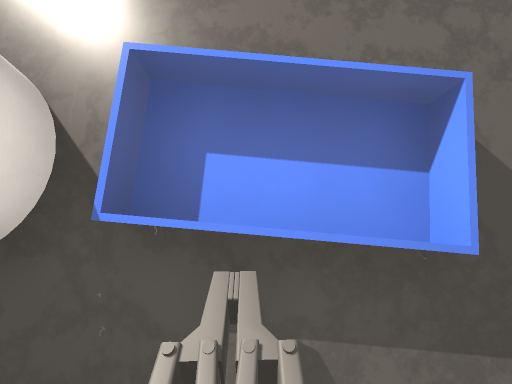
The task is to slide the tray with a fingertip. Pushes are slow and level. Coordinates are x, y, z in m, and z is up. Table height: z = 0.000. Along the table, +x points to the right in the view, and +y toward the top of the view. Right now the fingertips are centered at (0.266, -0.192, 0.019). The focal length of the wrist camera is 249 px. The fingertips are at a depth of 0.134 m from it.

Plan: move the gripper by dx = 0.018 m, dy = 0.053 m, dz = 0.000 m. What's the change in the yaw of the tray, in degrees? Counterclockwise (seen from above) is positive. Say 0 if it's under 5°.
0
